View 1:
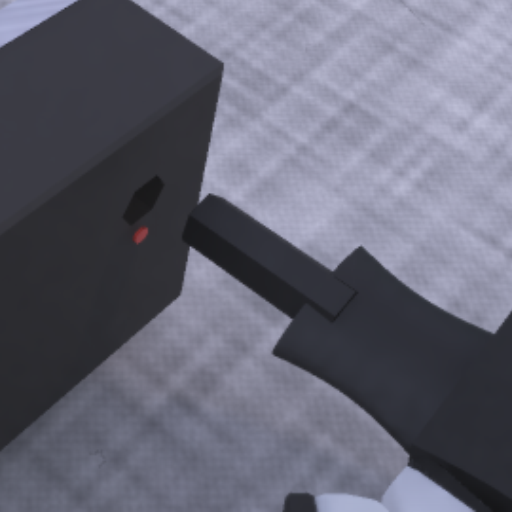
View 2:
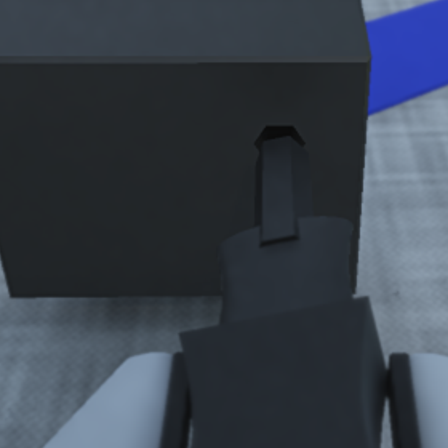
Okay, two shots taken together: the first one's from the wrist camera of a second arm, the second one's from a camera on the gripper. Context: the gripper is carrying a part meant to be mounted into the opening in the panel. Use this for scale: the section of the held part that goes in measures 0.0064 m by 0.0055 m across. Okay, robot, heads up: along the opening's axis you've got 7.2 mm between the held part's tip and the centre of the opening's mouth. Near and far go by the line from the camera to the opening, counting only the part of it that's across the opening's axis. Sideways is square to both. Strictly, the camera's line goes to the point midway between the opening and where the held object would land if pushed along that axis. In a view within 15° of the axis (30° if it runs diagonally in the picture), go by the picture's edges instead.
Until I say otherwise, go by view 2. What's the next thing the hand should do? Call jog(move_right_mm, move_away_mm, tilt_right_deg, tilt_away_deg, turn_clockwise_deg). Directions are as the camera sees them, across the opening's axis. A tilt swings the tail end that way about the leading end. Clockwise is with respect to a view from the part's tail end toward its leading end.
jog(-0.3, 3.6, -1, 4, 13)
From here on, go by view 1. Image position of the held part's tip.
(200, 217)
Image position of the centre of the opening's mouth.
(143, 200)
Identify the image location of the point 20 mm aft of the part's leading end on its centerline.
(368, 334)
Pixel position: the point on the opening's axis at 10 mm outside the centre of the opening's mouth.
(215, 257)
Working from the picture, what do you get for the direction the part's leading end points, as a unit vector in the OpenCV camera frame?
[-0.72, -0.46, 0.52]
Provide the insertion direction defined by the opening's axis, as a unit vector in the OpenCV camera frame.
[-0.70, -0.52, 0.49]
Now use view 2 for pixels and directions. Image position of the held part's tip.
(282, 156)
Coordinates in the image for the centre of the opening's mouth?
(279, 143)
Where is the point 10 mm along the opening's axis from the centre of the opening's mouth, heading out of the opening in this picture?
(279, 196)
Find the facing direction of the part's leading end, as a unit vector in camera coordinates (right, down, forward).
[-0.04, -0.46, 0.89]
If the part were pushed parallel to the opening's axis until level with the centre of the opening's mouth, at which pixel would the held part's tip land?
(282, 120)
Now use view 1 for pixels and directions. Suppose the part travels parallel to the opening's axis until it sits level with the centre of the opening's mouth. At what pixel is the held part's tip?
(148, 177)
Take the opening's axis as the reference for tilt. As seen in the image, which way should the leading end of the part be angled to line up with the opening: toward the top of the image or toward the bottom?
top
